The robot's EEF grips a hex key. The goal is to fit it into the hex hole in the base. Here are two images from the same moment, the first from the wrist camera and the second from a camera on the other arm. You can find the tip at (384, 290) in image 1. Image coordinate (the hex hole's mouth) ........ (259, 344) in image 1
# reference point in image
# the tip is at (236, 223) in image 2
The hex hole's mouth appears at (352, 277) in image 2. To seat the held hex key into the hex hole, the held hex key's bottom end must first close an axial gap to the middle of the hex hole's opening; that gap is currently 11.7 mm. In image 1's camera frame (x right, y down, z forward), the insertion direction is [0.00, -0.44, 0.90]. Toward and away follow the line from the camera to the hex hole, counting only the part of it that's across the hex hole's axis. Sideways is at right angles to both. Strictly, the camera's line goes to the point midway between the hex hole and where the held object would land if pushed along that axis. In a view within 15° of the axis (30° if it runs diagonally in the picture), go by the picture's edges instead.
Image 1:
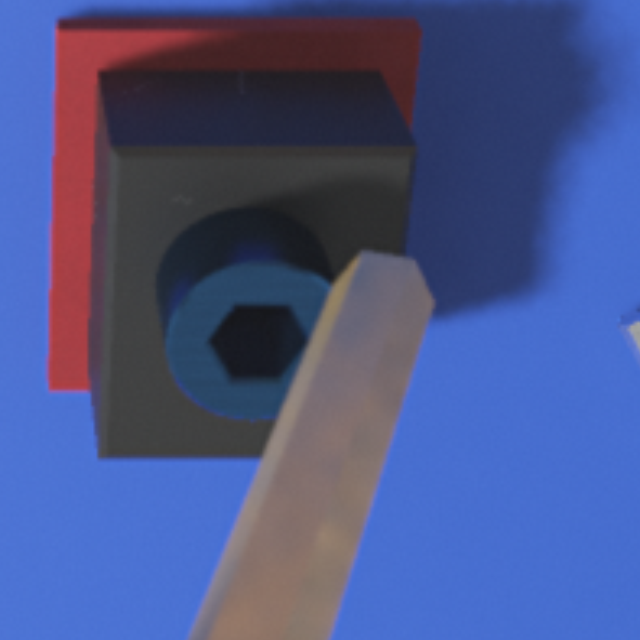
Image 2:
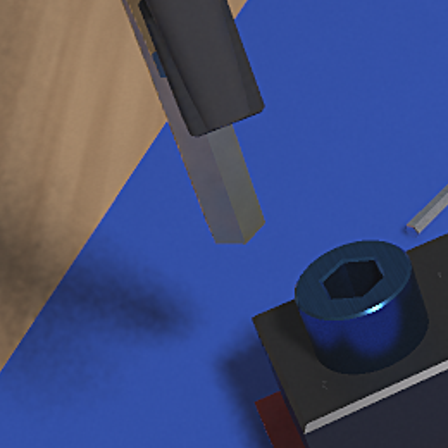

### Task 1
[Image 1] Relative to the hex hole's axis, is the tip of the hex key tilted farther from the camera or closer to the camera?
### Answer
farther
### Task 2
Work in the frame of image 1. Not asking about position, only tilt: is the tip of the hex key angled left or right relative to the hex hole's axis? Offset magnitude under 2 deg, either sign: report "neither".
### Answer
right
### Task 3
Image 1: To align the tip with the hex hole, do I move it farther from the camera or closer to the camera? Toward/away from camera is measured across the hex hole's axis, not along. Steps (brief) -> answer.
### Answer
Image 1: tip at (384, 290), hex hole at (259, 344)
Image 2: tip at (236, 223), hex hole at (352, 277)
Let g be the gap along the axis, d the offset away from image 1's camera, and s the offset to the right in image 1
s ≈ 12.7 mm
In image 1 it looks -1.9 mm out along the axis: 0.54 g + 0.84 d - 0.05 s = -1.9
In image 2 it looks 13.9 mm out along the axis: 0.79 g + 0.27 d + 0.56 s = 13.9
Solving: g = 11.7 mm, d = -9.0 mm
Answer: farther
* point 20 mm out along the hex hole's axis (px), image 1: (290, 460)
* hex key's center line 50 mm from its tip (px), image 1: (263, 624)
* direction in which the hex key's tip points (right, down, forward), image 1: [0.35, -0.41, 0.84]
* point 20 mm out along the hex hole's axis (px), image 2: (318, 178)
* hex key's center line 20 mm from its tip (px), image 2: (210, 151)
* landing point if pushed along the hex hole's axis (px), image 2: (258, 280)
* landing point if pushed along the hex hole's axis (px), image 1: (360, 229)
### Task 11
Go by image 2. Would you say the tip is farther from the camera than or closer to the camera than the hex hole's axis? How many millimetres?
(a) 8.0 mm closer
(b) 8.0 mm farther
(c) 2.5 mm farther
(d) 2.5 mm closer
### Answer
b
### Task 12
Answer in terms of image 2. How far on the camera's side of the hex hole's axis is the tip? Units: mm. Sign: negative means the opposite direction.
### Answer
-8.0
